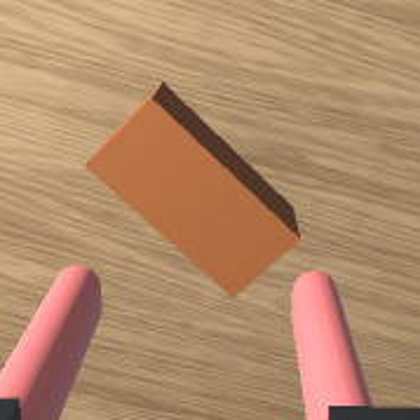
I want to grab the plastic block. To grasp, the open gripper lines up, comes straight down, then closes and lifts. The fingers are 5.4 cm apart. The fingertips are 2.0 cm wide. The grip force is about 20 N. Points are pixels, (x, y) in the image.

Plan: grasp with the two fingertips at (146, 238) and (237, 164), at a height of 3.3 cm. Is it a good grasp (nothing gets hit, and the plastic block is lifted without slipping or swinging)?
Yes
